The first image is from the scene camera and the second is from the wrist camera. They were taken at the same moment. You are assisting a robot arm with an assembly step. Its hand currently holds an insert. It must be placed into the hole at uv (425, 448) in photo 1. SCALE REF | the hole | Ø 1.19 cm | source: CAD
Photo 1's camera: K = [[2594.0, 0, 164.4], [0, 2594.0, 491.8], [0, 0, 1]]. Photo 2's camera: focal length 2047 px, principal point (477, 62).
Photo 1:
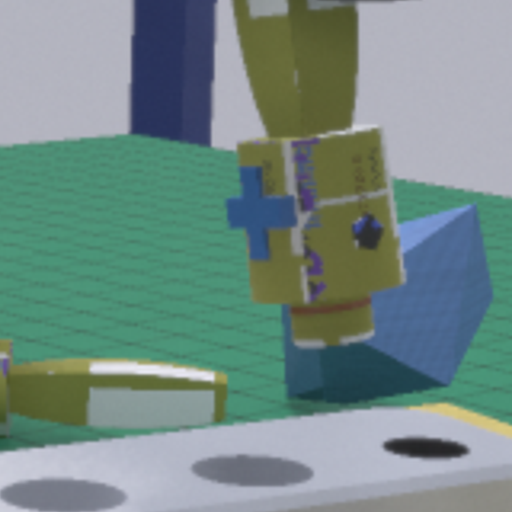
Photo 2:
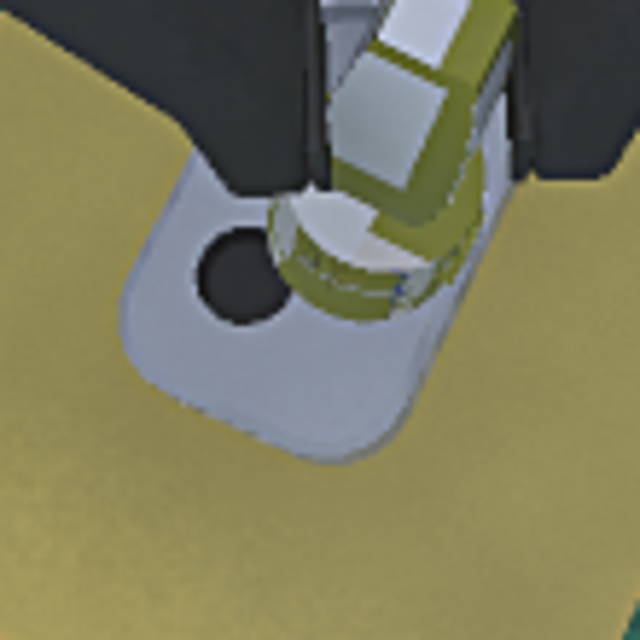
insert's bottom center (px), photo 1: (334, 339)
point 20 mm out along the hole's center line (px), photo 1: (434, 308)
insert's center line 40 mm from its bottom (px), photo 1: (300, 57)
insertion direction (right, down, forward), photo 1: [-0.04, 0.96, 0.26]
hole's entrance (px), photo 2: (246, 275)
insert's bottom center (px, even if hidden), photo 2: (358, 240)
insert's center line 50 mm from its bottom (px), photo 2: (410, 113)
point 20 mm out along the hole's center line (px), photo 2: (221, 239)
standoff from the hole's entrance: 13.6 mm
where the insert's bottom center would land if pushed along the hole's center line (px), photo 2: (368, 265)
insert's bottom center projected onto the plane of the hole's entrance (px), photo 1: (329, 432)

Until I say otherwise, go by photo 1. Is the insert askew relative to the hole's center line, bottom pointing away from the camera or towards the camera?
towards

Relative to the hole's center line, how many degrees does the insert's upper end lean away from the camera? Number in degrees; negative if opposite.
4

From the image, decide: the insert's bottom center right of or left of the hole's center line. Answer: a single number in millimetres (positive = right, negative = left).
-13.8

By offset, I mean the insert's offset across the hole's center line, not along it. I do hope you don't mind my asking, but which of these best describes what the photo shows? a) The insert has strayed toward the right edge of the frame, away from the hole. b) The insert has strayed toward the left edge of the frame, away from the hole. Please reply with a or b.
b

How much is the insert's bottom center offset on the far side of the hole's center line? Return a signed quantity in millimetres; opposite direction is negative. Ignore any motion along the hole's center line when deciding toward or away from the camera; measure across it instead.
5.9

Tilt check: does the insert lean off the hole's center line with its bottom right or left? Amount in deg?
right, 10°

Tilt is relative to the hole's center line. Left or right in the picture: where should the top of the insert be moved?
Right

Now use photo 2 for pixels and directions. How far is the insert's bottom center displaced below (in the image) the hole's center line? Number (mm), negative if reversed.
-1.2

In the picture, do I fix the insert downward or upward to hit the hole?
Fix it downward in the picture.
